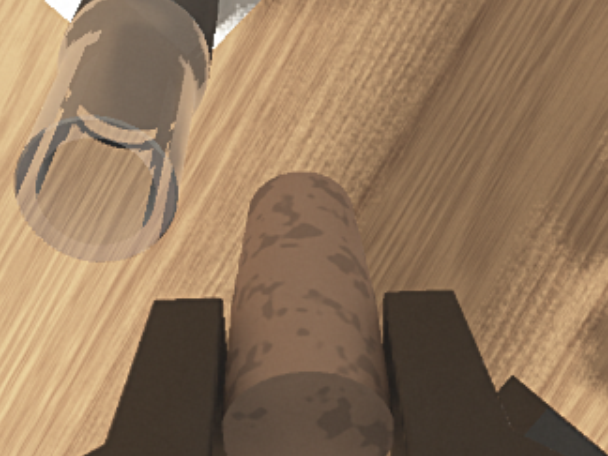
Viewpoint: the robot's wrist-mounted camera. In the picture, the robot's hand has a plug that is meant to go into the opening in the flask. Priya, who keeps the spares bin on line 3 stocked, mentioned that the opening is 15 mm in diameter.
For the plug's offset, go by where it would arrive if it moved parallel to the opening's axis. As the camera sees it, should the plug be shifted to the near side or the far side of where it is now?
the far side

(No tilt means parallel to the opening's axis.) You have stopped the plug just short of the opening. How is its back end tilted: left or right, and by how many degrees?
Right, 2°

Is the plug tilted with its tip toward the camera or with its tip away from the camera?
It's tilted 9° with its tip toward the camera.

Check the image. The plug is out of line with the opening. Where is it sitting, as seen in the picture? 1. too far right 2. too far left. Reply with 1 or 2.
1
